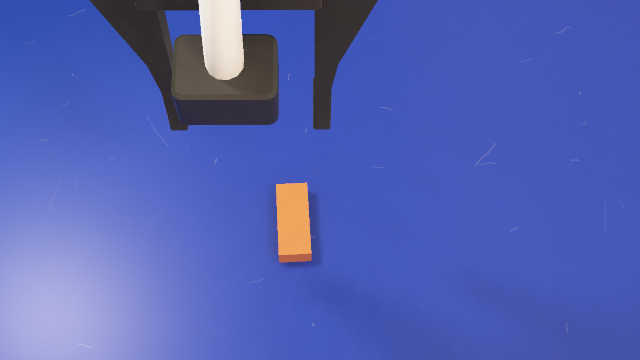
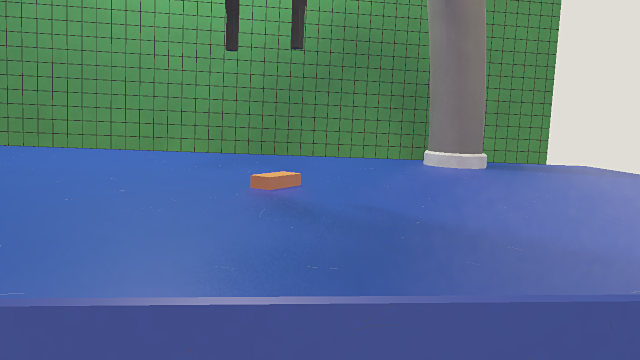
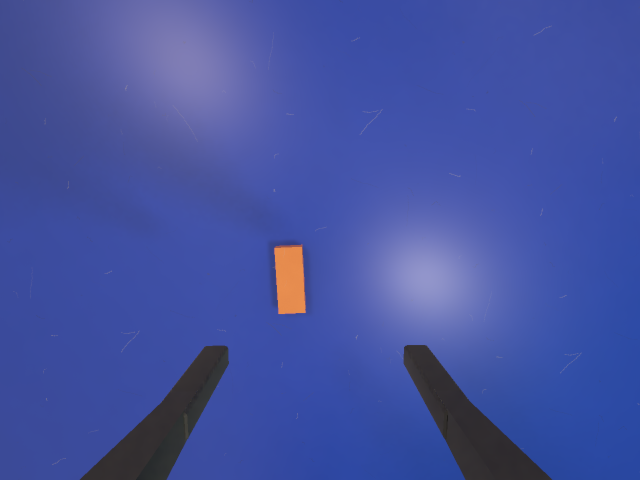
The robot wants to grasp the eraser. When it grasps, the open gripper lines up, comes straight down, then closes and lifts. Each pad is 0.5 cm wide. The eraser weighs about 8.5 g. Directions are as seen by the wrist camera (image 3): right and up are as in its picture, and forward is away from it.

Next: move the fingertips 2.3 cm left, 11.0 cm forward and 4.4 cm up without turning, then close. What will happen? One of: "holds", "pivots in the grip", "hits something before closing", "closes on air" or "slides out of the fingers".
closes on air

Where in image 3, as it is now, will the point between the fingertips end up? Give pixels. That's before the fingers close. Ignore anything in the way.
(287, 237)

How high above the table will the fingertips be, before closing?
0.4 cm
